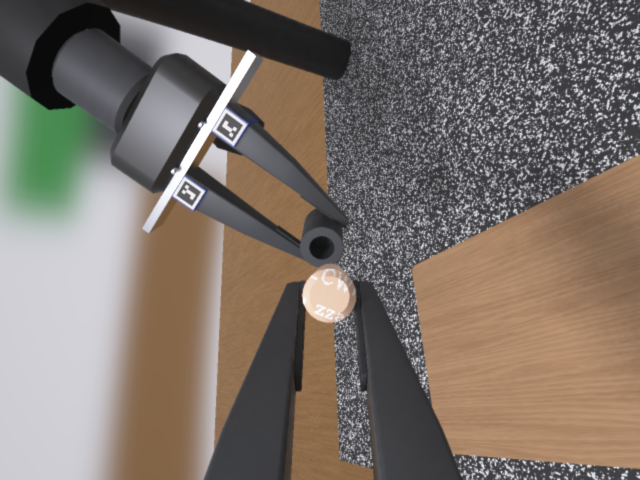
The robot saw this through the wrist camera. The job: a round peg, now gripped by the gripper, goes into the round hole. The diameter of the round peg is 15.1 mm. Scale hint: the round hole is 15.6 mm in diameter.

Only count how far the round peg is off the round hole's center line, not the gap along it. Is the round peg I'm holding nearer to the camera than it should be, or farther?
It's nearer than it should be.

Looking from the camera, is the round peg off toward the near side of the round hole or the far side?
Near side

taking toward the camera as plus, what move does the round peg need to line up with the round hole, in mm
-8.9 mm

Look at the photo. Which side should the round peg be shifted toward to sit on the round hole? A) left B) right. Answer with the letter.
A

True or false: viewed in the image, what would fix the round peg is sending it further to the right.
False

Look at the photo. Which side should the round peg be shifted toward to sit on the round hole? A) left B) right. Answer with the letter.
A

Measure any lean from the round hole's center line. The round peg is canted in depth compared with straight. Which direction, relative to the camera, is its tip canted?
Away from the camera

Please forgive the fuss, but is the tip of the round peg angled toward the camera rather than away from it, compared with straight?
No

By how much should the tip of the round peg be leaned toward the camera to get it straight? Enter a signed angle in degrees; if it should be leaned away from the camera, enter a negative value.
23°
